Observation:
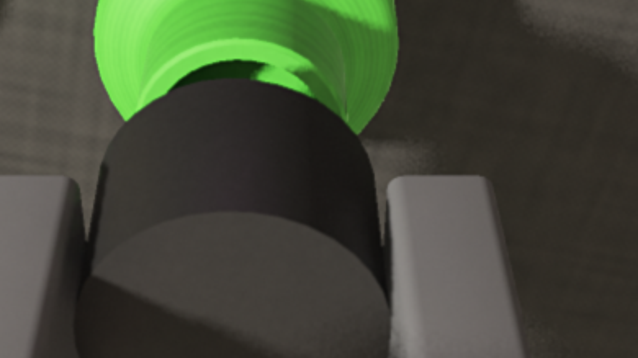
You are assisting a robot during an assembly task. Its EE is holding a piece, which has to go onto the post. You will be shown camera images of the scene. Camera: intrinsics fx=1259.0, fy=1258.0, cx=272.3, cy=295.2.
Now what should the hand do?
It's lined up and straight, so slide it straight on.
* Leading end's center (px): (237, 197)
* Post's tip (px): (240, 137)
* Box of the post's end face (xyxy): [133, 41, 347, 223]
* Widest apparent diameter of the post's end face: 214 px
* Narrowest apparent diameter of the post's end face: 181 px
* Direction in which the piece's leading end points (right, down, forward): [0.00, -0.65, 0.76]
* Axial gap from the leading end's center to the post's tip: 8.9 mm
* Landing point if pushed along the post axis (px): (240, 140)
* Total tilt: 1°
